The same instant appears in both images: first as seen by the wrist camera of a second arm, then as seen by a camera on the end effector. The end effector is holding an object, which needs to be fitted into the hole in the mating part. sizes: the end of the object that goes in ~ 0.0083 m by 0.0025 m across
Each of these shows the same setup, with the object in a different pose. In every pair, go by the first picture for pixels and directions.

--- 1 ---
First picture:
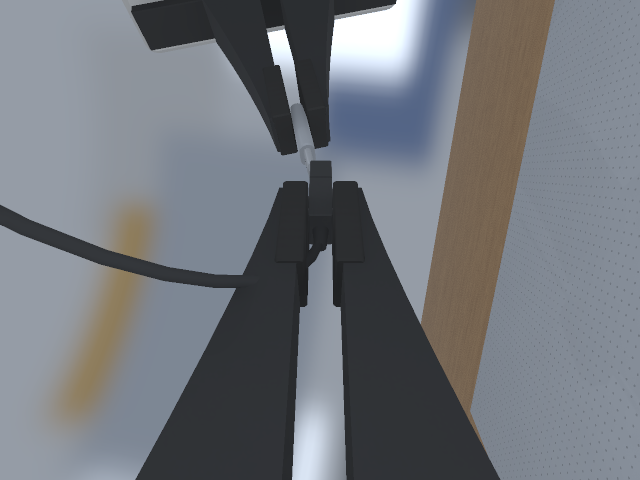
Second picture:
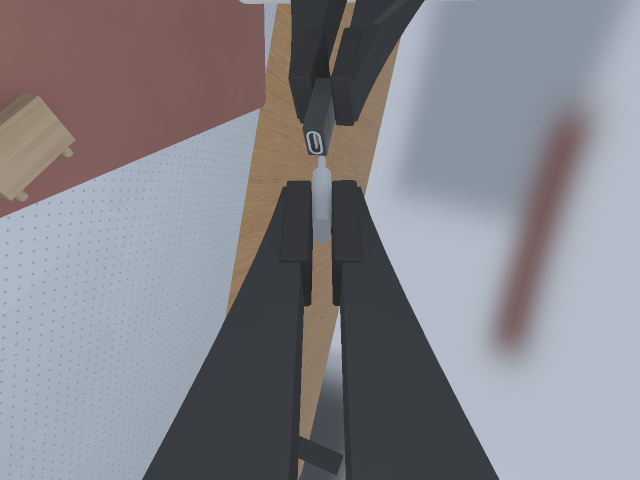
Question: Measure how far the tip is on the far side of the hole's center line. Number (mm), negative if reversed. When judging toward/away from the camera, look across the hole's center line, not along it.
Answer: 3.4

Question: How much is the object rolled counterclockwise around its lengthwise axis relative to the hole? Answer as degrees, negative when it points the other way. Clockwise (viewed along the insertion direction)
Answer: -5

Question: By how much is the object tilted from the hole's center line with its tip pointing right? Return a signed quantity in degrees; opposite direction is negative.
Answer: 12

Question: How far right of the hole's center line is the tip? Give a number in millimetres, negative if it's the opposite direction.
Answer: -3.1

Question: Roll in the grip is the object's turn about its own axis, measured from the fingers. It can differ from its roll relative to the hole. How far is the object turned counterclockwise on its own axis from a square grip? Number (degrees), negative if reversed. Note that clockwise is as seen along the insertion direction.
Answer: 0

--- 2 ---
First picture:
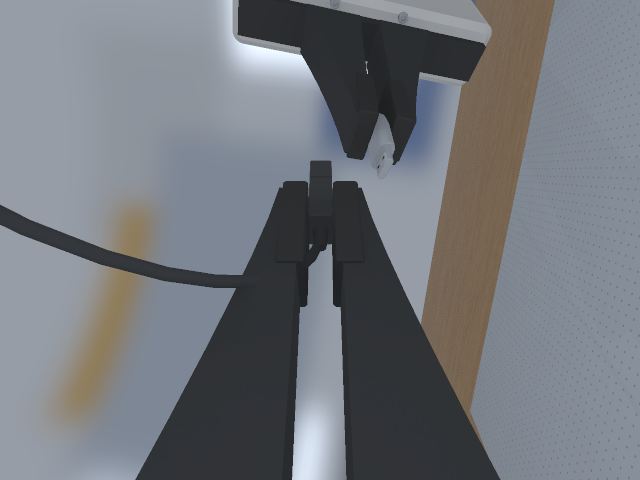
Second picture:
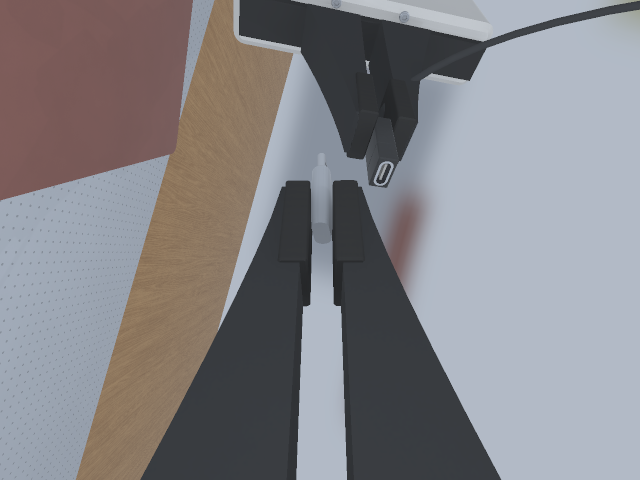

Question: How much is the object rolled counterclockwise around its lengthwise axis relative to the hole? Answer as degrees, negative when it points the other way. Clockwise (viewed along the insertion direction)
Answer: 19

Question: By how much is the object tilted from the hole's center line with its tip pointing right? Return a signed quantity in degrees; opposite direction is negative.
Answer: 1

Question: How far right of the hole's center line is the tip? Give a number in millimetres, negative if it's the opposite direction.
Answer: 20.7

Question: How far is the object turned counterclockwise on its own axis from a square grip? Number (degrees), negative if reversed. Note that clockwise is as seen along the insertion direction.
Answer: 8

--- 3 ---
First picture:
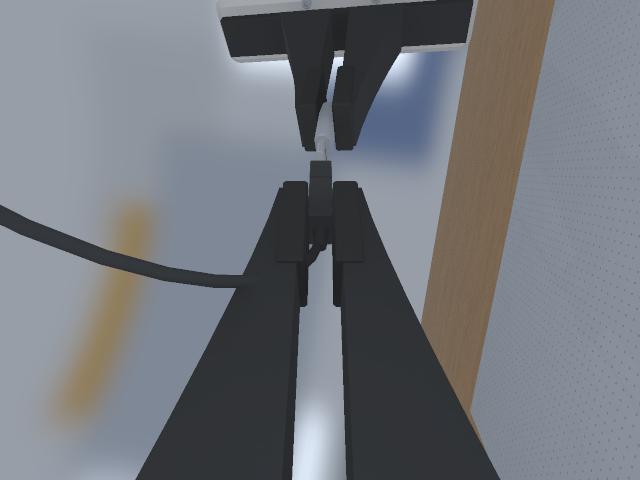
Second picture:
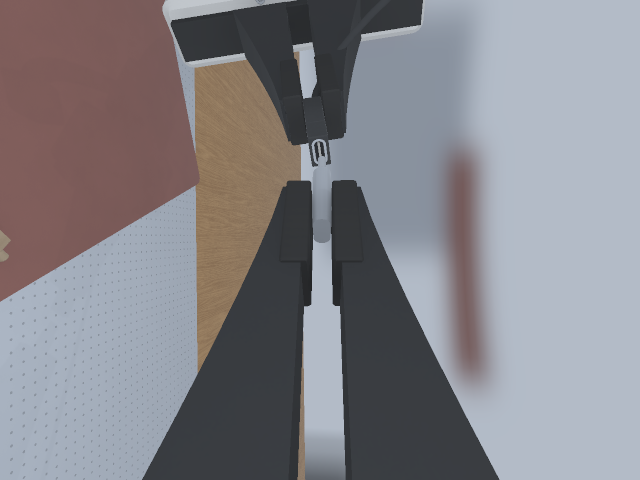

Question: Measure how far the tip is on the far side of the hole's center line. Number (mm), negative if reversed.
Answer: -0.1

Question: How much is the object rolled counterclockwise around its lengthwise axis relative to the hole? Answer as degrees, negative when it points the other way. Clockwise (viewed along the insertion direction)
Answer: -6

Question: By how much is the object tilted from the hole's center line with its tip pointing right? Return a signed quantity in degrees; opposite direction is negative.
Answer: -6

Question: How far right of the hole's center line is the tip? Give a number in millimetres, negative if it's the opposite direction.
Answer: 0.0

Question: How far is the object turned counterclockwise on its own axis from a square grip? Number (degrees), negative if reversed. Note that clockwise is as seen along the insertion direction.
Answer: 0
